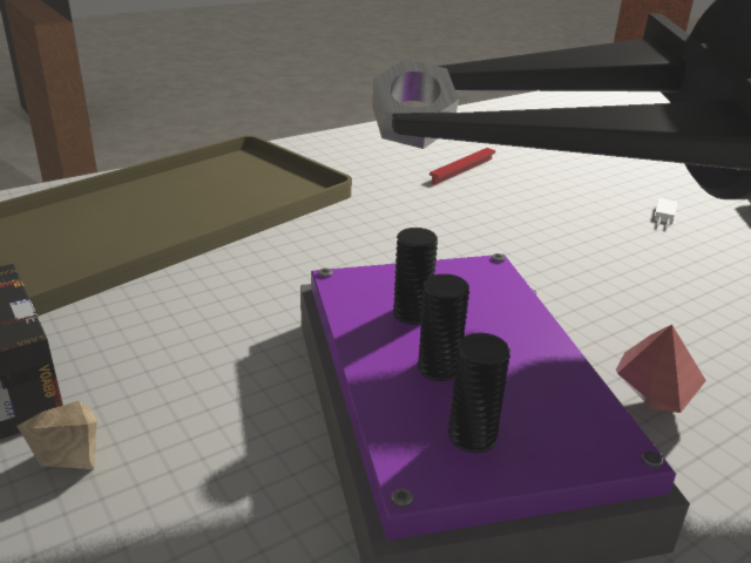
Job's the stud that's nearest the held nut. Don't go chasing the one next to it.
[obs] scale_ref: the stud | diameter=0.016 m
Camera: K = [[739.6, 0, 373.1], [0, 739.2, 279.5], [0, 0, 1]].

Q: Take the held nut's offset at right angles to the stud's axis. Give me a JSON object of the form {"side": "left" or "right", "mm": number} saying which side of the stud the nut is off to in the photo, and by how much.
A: {"side": "left", "mm": 4}

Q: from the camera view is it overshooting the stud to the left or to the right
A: to the left

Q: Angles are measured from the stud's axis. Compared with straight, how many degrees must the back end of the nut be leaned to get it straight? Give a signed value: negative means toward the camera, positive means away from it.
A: +28°

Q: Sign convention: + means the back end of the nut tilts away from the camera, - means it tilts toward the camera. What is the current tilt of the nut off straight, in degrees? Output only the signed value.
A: -28

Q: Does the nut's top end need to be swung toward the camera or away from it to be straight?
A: The top end needs to be swung away from the camera.
